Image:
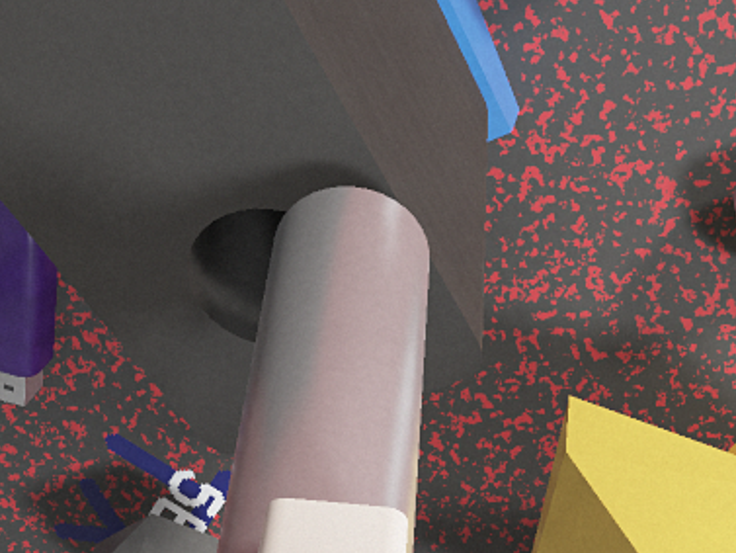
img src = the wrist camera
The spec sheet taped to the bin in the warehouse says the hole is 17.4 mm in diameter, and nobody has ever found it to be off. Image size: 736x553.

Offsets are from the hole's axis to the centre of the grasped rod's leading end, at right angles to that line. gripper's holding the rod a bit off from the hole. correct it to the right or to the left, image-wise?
to the left

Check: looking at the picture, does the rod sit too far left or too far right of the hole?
Too far right

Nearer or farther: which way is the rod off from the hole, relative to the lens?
Nearer
